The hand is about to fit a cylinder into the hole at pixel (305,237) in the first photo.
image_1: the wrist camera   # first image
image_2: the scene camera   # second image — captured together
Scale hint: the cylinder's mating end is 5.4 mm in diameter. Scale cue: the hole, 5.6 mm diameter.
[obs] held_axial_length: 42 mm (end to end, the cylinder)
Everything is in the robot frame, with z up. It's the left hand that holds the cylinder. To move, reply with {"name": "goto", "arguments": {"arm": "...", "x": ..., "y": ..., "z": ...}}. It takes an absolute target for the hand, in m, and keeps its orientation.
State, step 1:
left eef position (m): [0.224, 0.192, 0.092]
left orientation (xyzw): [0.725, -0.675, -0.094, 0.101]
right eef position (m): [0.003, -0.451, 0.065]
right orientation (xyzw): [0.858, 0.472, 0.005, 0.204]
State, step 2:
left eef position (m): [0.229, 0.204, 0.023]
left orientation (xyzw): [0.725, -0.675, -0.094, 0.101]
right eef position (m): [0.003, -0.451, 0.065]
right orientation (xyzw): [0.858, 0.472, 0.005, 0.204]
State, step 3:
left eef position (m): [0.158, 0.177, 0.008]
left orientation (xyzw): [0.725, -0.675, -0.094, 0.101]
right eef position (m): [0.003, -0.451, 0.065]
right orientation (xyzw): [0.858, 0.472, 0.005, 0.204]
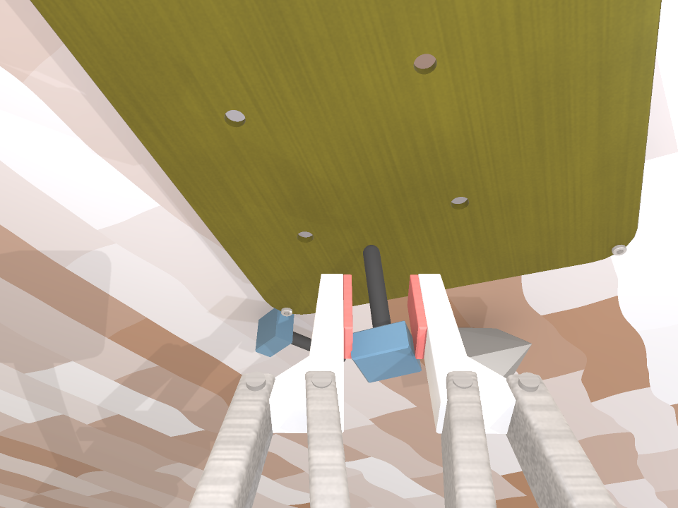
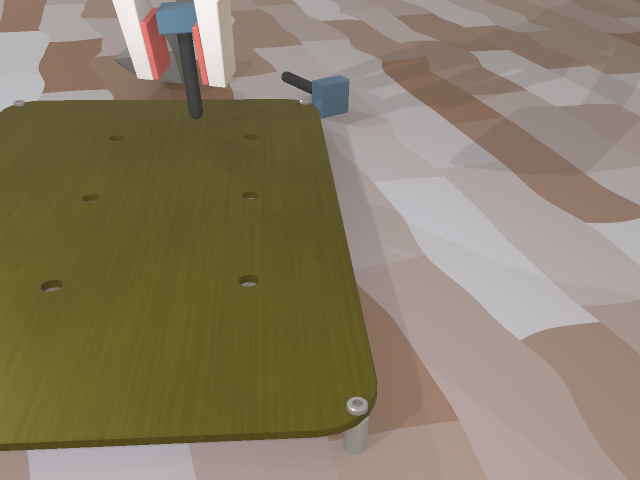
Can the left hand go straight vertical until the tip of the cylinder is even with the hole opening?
{"name": "goto", "arguments": {"arm": "left", "x": 0.158, "y": 0.177, "z": 0.002}}
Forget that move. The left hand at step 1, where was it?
[0.224, 0.192, 0.092]
